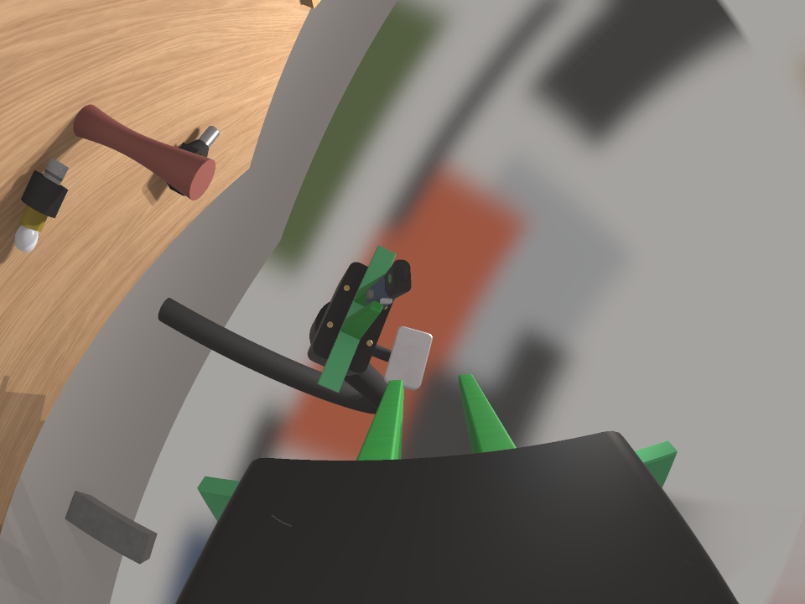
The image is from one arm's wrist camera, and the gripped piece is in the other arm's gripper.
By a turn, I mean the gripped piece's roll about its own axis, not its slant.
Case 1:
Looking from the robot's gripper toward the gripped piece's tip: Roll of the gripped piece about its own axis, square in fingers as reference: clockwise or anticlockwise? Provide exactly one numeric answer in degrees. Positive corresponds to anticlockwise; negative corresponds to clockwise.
-24
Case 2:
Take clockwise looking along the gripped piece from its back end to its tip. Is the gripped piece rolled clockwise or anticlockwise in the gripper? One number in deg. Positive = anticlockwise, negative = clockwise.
-24
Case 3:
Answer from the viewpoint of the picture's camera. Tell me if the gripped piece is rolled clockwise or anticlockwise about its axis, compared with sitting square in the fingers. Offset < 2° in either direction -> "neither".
anticlockwise
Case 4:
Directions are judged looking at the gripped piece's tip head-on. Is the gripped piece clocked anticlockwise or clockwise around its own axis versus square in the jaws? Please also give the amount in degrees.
anticlockwise, 24°
